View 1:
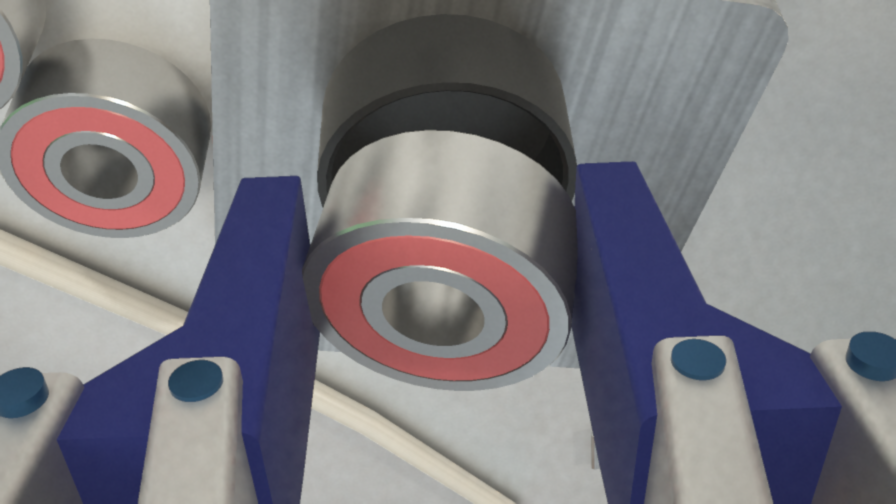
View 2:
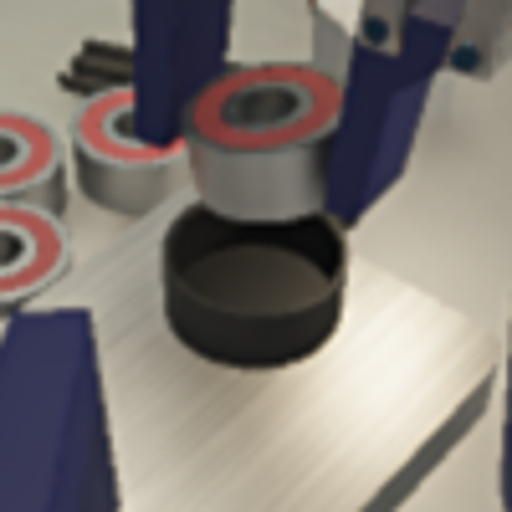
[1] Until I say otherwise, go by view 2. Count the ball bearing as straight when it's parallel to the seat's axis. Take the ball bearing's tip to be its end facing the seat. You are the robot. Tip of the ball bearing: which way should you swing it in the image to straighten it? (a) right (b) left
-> b

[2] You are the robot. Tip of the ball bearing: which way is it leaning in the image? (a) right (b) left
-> a

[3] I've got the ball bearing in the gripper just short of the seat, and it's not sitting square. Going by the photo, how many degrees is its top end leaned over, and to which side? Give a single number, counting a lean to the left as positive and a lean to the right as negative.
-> 11°

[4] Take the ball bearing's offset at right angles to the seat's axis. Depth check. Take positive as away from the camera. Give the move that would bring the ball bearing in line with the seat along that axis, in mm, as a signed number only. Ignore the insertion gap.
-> -6.2

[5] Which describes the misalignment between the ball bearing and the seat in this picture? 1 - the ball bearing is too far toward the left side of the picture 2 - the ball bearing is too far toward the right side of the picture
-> 2

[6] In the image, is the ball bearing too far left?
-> No

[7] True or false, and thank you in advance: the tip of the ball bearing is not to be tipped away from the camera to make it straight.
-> False
